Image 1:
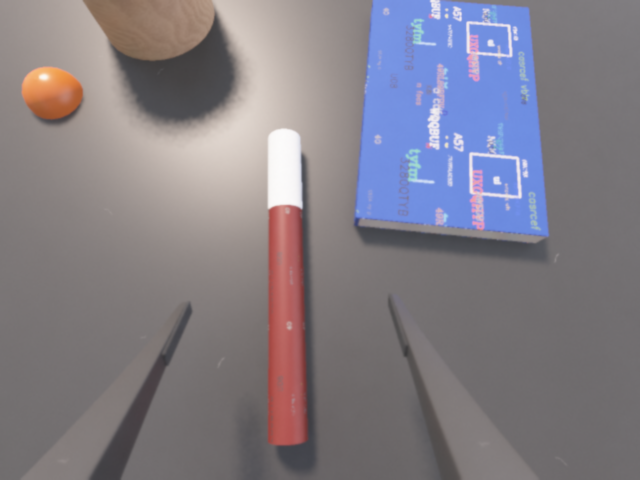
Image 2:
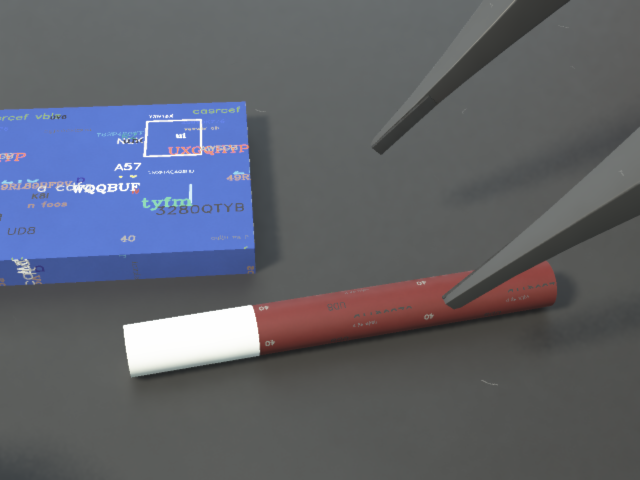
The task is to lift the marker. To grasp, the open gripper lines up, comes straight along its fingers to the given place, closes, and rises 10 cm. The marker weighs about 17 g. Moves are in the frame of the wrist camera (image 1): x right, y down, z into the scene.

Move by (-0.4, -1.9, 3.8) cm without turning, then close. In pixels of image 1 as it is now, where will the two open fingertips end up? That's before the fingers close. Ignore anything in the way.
(210, 249) and (363, 243)

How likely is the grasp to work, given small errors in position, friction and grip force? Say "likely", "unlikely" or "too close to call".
likely
